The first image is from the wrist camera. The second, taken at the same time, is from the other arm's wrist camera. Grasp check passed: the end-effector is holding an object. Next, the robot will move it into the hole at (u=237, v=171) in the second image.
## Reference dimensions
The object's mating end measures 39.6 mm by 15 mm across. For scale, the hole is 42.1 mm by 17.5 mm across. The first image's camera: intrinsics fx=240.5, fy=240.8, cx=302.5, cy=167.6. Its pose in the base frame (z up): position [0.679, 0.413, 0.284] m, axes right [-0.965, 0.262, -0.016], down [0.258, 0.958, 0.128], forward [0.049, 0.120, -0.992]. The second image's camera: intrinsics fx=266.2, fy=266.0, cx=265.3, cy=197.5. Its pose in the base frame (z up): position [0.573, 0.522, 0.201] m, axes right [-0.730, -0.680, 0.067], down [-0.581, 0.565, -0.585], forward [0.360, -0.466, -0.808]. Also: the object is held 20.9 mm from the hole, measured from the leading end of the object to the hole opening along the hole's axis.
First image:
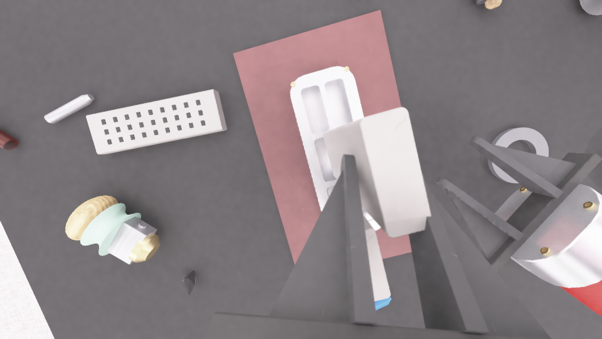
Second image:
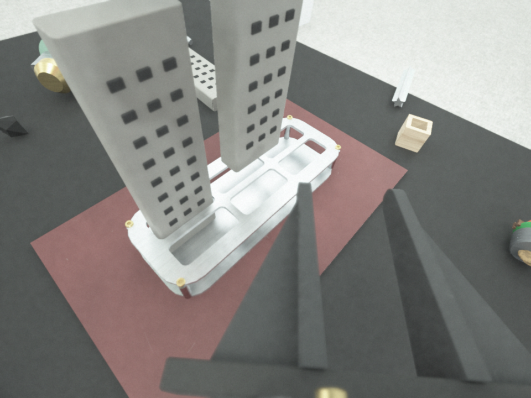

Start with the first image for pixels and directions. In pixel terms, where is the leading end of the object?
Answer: (336, 152)
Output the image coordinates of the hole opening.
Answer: (328, 159)
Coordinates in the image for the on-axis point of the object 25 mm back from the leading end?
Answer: (341, 154)
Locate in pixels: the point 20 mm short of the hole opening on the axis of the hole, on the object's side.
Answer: (330, 161)
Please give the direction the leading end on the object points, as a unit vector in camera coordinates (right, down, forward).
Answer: [-0.01, -0.11, 0.99]
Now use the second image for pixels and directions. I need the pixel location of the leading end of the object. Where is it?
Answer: (250, 151)
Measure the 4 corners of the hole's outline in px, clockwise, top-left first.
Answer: (205, 180), (249, 150), (266, 163), (222, 195)
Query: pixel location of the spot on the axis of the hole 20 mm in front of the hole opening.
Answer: (236, 150)
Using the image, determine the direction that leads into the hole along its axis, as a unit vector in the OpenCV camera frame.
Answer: [-0.07, 0.59, 0.81]
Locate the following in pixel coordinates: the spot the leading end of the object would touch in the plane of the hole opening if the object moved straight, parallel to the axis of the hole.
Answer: (250, 173)
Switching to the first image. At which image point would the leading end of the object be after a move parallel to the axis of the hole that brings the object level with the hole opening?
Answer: (334, 151)
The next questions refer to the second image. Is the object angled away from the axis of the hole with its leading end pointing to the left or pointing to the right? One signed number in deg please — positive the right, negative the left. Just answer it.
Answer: -1
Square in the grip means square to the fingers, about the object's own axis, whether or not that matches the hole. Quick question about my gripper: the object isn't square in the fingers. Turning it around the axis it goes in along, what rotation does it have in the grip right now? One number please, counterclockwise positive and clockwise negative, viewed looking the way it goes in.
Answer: 20°
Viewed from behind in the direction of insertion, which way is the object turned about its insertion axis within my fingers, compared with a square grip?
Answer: Anticlockwise
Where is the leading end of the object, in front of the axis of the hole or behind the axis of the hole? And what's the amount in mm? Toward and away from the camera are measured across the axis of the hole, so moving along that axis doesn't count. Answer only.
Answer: 1.2 mm in front
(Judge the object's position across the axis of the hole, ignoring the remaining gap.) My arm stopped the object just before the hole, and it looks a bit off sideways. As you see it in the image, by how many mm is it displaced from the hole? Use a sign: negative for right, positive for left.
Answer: -9.2 mm
